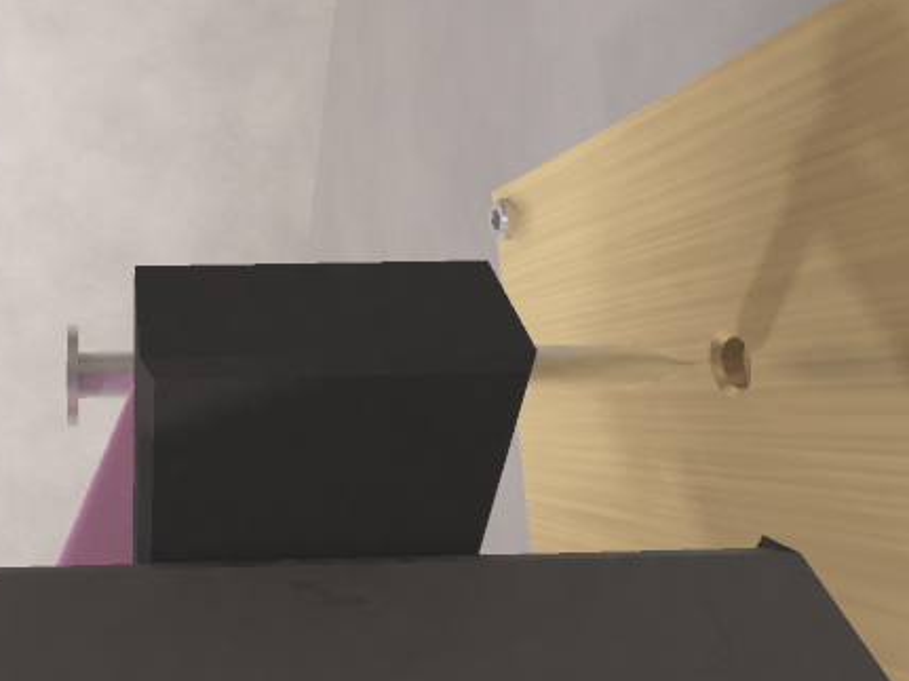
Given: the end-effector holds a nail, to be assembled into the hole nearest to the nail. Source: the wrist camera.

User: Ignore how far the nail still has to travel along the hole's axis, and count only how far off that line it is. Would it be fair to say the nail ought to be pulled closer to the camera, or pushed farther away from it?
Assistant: pushed
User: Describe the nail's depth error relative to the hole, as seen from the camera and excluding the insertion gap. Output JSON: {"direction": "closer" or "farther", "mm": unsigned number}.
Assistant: {"direction": "closer", "mm": 1}
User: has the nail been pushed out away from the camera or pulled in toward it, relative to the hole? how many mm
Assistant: pulled in toward the camera, 1 mm
